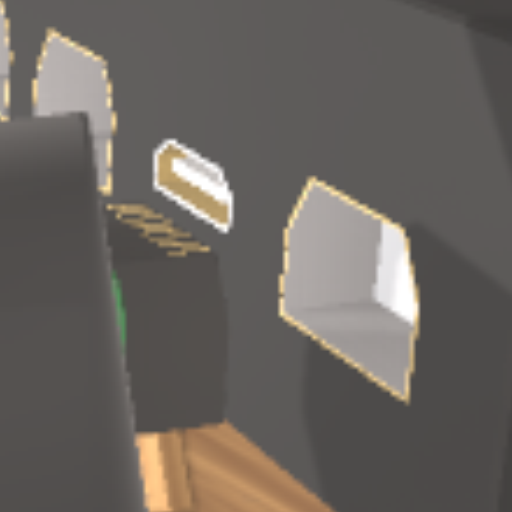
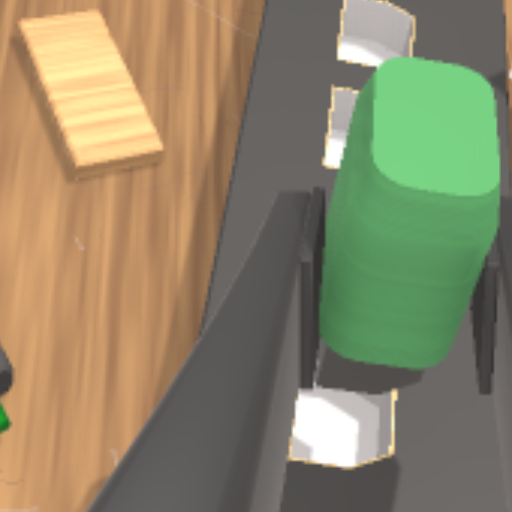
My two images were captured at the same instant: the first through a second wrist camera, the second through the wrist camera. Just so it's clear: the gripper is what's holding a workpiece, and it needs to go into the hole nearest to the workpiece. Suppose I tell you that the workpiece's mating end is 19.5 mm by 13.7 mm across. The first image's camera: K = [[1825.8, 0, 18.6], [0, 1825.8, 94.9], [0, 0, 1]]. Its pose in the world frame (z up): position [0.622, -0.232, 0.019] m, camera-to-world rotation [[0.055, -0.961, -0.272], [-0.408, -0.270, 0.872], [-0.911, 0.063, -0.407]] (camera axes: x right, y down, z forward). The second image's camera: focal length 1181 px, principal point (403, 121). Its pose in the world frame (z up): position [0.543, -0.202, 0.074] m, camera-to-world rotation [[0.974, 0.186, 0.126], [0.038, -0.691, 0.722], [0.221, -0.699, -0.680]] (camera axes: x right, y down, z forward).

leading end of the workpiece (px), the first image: (175, 302)
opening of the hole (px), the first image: (348, 280)
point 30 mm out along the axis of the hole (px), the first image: (42, 318)
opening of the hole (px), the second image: (345, 403)
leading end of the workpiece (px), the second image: (369, 334)
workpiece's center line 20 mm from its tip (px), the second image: (400, 234)
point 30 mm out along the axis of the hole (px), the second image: (389, 277)
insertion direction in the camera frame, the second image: [-0.22, 0.70, 0.68]
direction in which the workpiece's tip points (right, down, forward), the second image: [-0.21, 0.73, 0.65]
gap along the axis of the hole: 17.5 mm
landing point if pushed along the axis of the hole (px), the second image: (345, 404)
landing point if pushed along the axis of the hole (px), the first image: (348, 280)
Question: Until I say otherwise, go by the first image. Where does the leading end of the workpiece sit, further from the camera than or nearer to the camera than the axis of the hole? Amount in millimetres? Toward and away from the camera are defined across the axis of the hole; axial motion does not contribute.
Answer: 0.1 mm nearer
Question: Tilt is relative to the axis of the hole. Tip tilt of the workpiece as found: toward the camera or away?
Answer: As found, the tip is tilted 3° toward the camera.
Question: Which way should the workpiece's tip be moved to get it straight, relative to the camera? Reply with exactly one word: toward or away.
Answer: away
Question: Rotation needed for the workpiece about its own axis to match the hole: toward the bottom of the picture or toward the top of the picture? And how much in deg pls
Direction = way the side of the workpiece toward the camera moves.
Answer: 1 degree down
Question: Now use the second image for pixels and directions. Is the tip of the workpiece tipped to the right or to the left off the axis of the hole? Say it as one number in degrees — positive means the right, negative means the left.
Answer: 1
